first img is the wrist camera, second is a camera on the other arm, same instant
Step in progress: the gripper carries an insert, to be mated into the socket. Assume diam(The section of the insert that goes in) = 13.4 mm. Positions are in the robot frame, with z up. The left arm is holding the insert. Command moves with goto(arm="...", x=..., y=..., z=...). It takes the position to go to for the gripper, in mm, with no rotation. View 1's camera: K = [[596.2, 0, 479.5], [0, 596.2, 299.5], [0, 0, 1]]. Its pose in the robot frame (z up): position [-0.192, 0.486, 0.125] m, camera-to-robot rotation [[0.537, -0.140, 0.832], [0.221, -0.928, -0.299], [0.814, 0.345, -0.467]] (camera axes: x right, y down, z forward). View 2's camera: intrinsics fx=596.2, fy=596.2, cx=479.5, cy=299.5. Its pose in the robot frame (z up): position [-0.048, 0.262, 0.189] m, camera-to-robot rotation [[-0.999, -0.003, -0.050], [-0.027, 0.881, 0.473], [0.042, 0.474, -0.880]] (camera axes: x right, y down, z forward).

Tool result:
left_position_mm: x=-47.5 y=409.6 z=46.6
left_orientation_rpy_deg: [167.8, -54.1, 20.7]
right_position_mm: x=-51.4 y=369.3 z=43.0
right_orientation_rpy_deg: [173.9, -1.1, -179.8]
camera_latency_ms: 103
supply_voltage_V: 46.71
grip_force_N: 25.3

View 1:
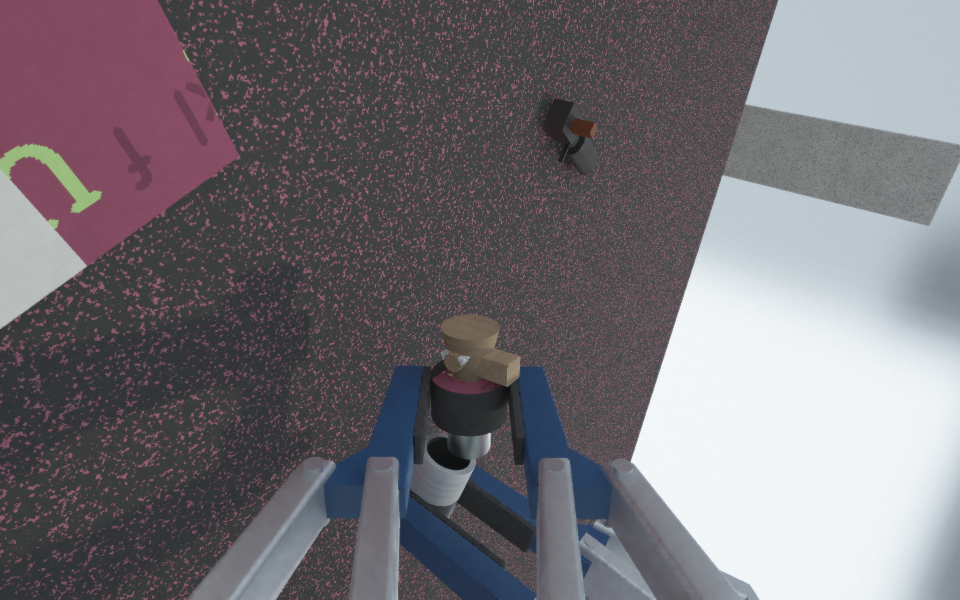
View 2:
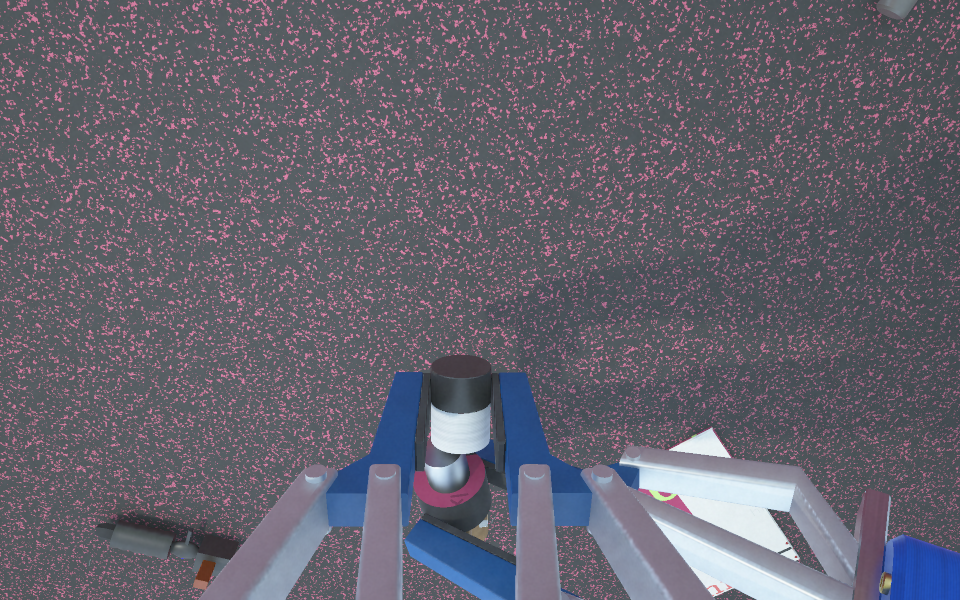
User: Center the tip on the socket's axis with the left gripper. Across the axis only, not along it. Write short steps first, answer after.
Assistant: Now at x=-47.5 y=409.6 z=46.6
Move by x=-5.7 y=0.6 z=-2.8
x: -47.5 - 5.7 = -53.2
y: 409.6 + 0.6 = 410.2
z: 46.6 - 2.8 = 43.8
Answer: goto(arm="left", x=-53.2, y=410.2, z=43.8)
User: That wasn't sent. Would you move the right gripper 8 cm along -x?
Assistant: goto(arm="right", x=-131.4, y=369.3, z=43.0)
